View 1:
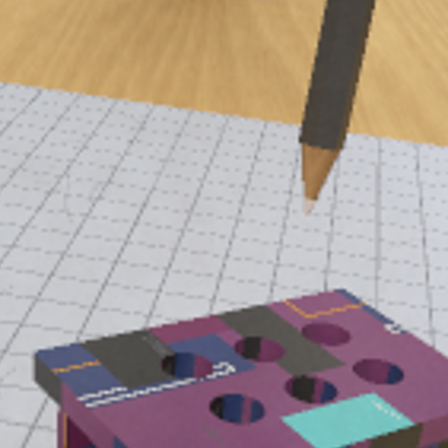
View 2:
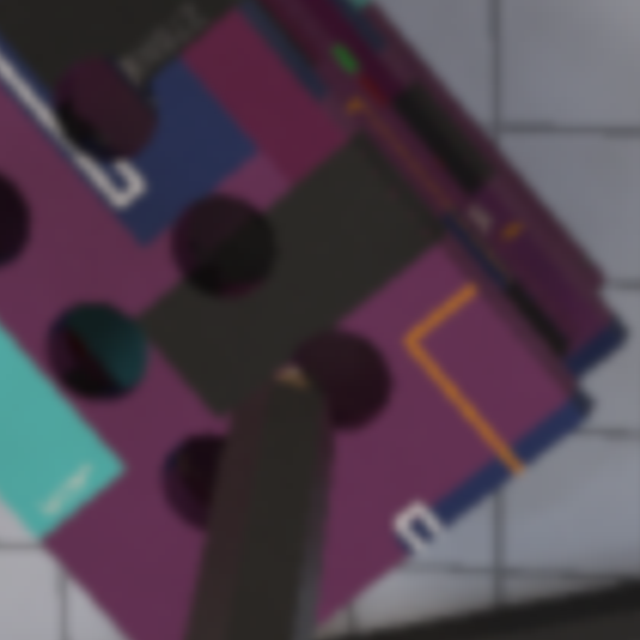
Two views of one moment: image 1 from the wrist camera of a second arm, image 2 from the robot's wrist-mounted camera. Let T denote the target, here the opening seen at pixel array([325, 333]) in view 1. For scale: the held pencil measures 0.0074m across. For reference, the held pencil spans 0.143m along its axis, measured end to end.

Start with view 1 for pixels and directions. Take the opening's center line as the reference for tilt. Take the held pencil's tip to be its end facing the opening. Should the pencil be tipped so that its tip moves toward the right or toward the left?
Its tip should move toward the right.
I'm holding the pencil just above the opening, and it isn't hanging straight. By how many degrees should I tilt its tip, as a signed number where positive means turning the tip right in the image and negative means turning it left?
3.0°
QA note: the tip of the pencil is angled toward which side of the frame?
Left
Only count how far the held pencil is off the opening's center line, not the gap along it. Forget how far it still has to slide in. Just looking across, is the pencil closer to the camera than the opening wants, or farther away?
farther away
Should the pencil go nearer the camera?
Yes
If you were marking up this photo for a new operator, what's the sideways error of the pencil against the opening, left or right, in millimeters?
Left, 6.3 mm
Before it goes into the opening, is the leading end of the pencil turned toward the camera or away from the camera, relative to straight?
toward
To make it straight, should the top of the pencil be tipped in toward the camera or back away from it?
It should be tipped 10.5 degrees in toward the camera.
